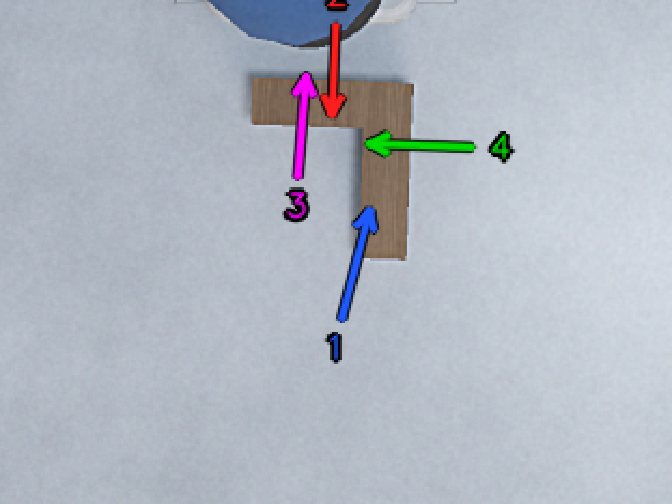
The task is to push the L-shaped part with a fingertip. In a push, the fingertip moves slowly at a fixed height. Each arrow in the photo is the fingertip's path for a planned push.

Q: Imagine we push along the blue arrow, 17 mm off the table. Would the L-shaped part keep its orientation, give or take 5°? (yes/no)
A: no
